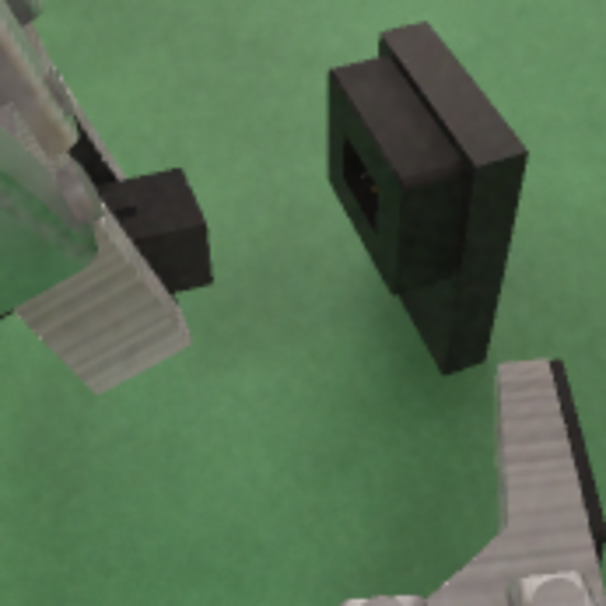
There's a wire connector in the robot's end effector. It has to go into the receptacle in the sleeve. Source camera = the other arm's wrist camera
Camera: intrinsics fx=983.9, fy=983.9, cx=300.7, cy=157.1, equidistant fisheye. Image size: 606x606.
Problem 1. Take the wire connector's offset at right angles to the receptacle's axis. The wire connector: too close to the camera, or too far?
Too close
